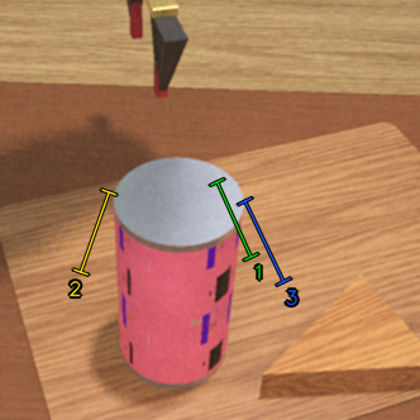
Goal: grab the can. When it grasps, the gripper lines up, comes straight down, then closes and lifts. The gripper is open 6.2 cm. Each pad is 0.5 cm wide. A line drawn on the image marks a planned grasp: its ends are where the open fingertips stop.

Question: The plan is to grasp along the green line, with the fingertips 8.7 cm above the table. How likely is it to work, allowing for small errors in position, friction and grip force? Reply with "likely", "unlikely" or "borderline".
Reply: unlikely
